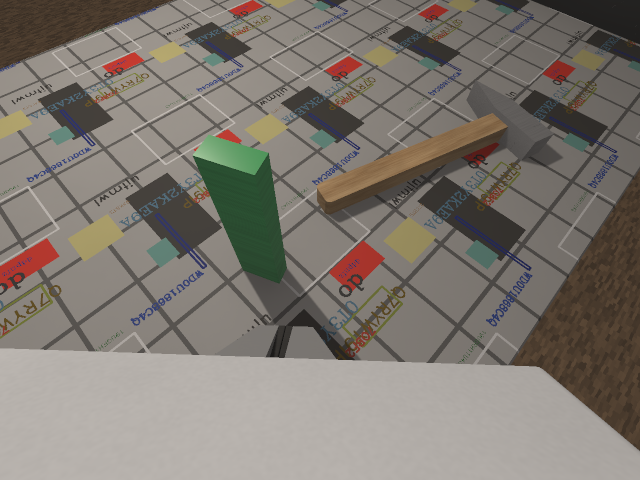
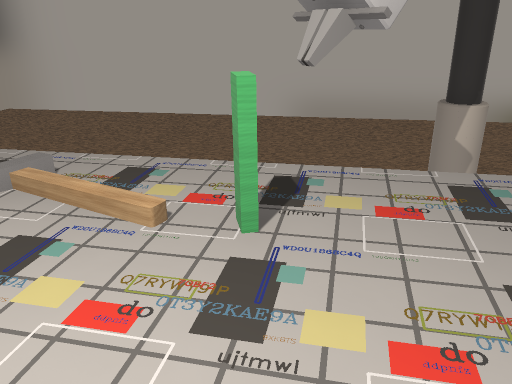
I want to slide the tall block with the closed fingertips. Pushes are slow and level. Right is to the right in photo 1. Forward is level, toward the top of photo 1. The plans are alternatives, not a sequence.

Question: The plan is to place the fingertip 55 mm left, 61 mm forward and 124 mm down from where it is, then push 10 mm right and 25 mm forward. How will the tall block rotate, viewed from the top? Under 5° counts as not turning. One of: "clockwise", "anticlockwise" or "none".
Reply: clockwise

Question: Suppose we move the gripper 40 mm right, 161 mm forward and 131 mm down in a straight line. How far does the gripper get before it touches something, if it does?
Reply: About 115 mm
